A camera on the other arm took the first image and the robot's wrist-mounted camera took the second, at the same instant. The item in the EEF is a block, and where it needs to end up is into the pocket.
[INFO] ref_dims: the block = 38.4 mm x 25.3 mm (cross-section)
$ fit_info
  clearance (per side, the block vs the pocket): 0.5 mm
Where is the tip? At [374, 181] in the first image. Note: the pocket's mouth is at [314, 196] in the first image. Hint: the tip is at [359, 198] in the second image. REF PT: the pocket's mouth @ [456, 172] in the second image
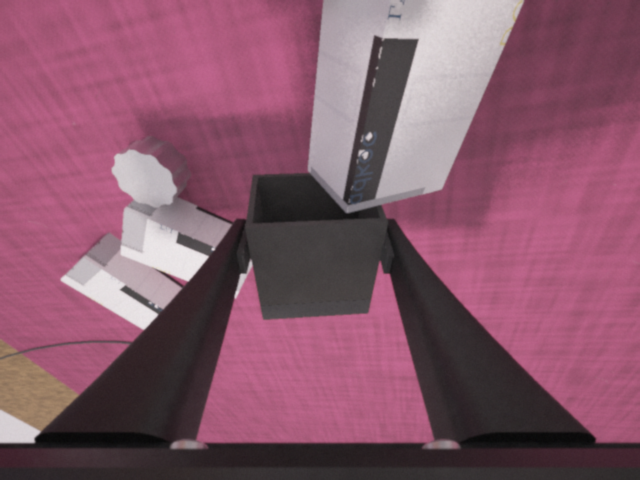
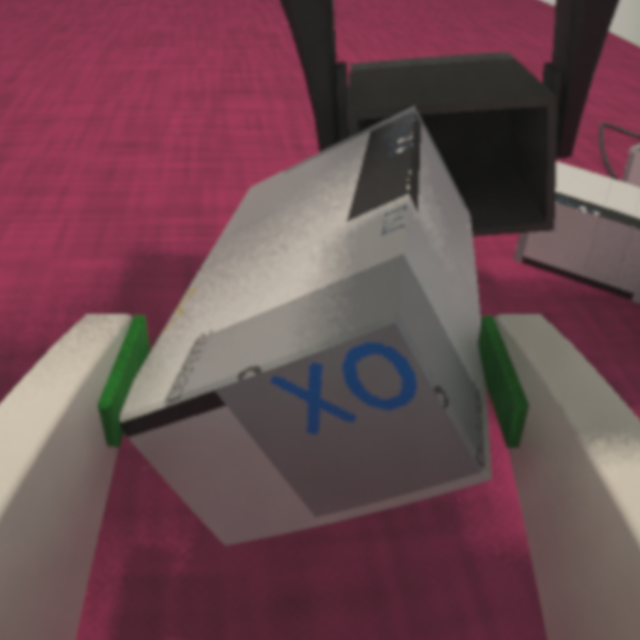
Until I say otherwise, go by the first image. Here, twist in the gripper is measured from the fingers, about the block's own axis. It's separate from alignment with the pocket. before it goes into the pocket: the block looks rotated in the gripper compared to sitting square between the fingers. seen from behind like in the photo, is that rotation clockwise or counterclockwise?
counterclockwise
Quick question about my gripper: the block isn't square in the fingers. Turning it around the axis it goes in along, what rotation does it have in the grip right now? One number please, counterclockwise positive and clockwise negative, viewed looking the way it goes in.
30°
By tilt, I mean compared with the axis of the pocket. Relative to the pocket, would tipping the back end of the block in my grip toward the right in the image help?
No
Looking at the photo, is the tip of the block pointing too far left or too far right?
It's pointing too far left.
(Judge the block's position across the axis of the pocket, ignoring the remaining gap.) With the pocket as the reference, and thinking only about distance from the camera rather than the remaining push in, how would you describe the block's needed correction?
Closer to the camera
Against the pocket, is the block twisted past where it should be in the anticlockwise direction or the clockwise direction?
anticlockwise
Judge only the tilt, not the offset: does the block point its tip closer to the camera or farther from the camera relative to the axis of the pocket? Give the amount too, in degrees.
1° closer
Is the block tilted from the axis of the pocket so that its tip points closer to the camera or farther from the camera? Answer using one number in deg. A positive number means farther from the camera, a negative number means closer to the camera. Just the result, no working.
-1
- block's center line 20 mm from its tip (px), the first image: [389, 123]
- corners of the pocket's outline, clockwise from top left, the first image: [257, 177], [364, 173], [380, 218], [252, 223]
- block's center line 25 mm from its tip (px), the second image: [345, 256]
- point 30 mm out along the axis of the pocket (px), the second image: [478, 235]
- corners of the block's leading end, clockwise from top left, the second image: [254, 187], [413, 109], [465, 211], [311, 277]
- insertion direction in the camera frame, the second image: [0.09, -0.46, 0.88]
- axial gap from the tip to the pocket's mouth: 3.2 mm
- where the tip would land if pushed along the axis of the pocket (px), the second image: [359, 192]
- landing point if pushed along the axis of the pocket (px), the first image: [372, 189]
